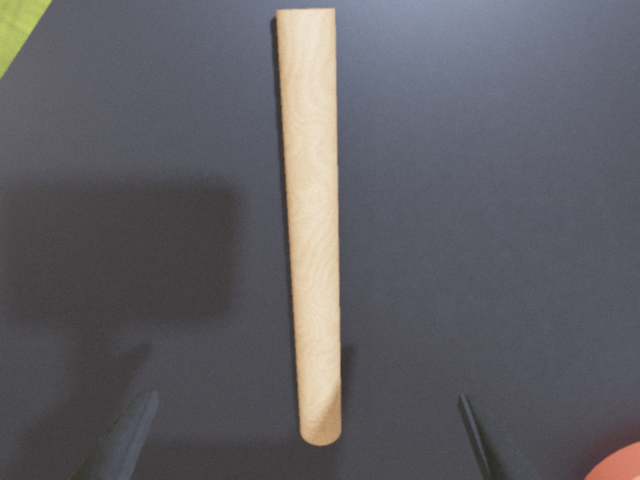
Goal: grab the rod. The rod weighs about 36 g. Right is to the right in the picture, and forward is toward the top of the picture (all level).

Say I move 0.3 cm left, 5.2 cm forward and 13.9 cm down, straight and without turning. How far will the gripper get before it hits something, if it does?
About 10.8 cm
